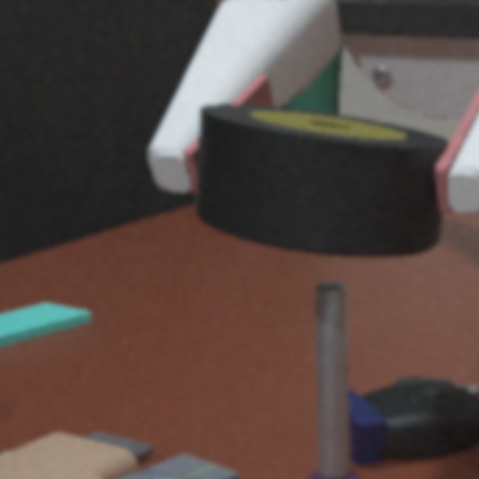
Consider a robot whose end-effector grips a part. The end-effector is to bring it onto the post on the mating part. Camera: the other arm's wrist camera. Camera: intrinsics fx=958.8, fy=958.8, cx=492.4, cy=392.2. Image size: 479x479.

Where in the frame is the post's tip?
(330, 283)
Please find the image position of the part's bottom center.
(320, 228)
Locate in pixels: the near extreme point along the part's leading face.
(319, 255)
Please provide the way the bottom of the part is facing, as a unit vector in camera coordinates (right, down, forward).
[-0.15, 0.93, 0.34]
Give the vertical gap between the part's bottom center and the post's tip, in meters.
0.013 m
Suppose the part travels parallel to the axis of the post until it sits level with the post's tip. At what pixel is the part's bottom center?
(321, 297)
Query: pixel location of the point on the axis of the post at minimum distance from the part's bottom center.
(329, 217)
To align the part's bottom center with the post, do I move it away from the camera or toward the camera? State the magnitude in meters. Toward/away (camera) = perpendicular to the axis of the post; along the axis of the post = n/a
Can't tell exactly from this view: somewhere between 0.010 m away and 0.021 m away. I'd look again from closer, or from another side.
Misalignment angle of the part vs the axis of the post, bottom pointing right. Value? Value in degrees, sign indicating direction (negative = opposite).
-6.5
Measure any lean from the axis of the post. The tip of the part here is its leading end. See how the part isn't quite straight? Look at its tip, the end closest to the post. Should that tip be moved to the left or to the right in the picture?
Right
